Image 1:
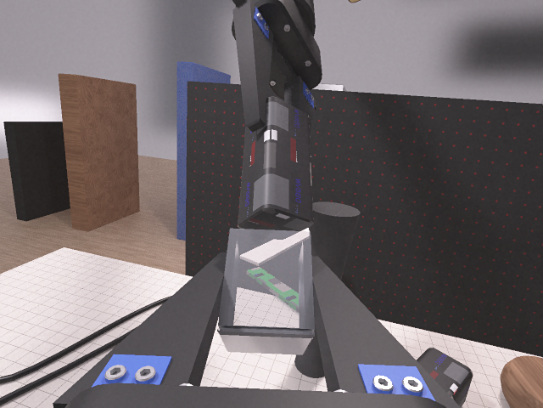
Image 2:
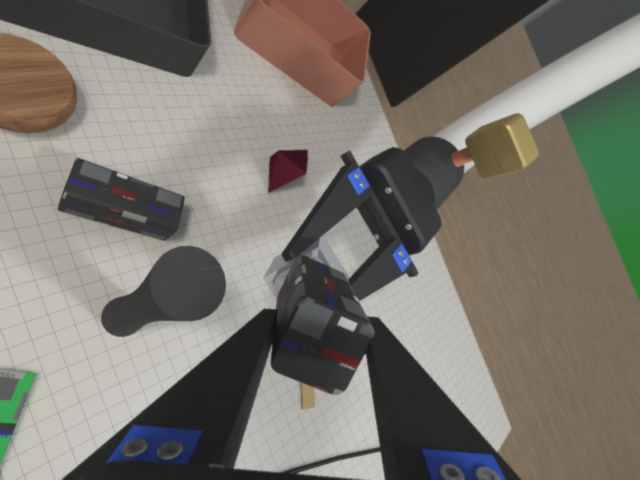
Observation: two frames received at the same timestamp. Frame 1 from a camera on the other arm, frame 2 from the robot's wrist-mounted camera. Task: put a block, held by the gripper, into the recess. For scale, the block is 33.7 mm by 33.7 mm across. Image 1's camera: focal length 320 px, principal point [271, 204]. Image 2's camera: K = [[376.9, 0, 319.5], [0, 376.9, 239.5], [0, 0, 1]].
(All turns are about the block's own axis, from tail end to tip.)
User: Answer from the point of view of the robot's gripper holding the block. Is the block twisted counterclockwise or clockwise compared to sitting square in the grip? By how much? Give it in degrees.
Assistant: 22 degrees clockwise
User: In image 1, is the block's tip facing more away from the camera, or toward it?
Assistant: toward
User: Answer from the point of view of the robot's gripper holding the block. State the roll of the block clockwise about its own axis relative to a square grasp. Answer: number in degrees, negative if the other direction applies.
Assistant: 22
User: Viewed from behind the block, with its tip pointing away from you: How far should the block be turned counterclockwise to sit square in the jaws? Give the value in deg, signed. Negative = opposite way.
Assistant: 22
